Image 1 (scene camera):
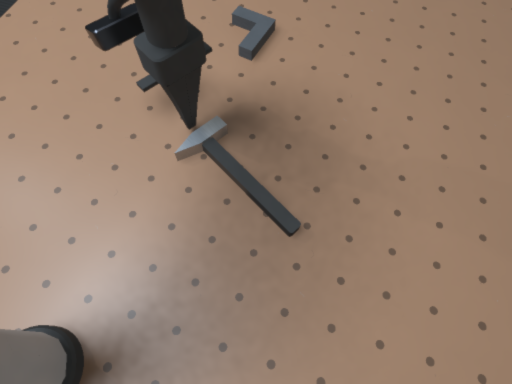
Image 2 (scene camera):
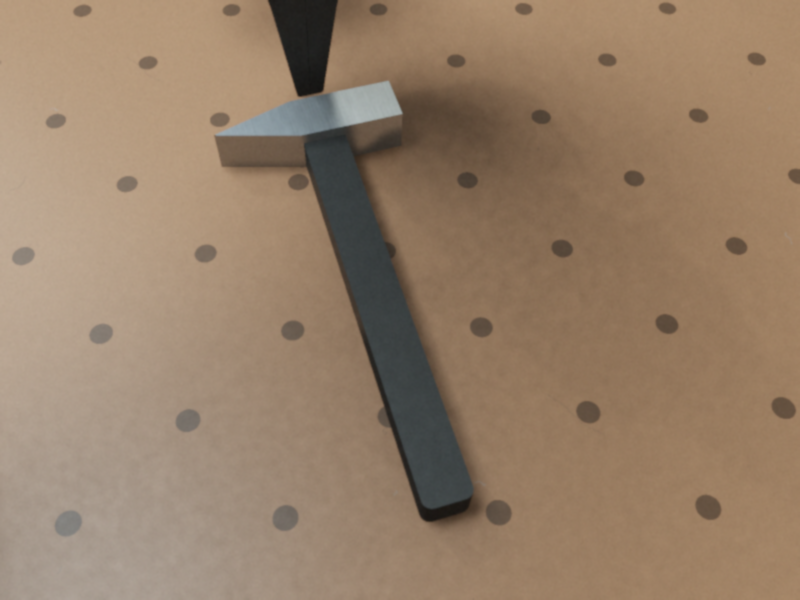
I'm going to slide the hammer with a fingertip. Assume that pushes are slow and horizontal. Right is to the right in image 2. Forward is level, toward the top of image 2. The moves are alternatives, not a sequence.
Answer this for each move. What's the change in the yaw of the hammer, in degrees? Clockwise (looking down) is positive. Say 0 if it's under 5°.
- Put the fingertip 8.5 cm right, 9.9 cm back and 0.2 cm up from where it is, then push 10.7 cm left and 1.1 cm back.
47
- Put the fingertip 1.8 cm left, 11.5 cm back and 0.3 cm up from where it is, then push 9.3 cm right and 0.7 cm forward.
-34
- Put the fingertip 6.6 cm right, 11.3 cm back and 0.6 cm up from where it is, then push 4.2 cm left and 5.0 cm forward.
14
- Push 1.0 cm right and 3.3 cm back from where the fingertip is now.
0
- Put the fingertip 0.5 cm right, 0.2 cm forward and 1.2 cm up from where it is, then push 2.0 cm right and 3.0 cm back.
10
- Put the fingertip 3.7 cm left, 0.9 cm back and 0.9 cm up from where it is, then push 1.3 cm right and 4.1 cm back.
-21
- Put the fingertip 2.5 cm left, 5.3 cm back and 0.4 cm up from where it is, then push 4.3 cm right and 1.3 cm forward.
0
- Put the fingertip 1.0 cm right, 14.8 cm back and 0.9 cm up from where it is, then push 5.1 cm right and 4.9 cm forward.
-32
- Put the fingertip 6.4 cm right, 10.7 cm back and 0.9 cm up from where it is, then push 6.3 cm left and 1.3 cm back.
31
